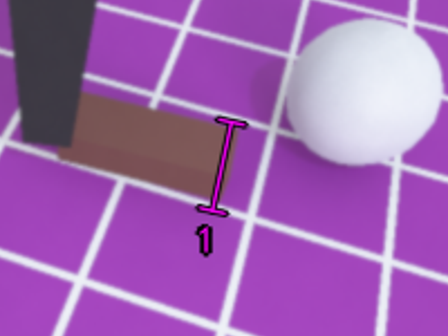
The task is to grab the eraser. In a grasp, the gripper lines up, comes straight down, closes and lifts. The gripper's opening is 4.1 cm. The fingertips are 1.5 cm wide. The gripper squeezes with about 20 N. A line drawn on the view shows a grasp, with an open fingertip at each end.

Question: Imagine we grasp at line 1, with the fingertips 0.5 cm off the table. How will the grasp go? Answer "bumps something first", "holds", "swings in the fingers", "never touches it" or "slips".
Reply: holds
